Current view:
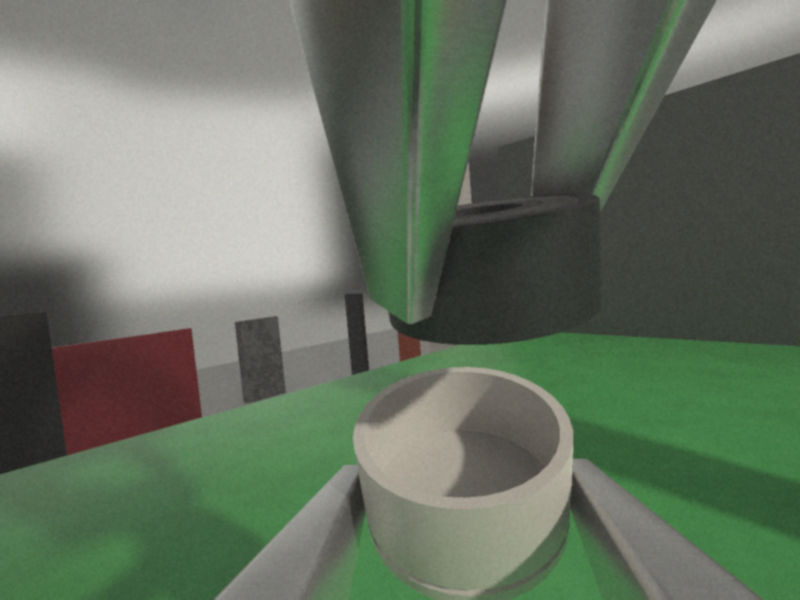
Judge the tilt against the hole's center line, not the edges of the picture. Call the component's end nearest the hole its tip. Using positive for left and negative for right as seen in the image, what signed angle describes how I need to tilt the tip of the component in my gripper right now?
3°
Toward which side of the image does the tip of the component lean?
Right
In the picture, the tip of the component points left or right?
right
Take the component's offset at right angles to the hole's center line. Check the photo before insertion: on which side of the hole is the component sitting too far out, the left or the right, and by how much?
The right, 8 mm
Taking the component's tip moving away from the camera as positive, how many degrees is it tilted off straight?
-5°
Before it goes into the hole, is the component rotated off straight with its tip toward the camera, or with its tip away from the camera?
It's rotated with its tip toward the camera.
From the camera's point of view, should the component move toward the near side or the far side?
Toward the near side.
